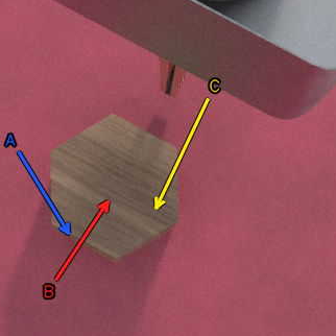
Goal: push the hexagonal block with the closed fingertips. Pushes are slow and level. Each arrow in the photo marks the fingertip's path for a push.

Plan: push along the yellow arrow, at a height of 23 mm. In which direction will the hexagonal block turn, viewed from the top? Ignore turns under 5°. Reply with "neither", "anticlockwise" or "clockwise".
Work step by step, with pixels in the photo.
The push goes from [207, 99] to [156, 207].
In the photo, it goes mostly down.
The center of mass is at [114, 191].
The push's line passes right of the center of mass.
Pushing down, right of the center of mass, turns it clockwise.
Answer: clockwise
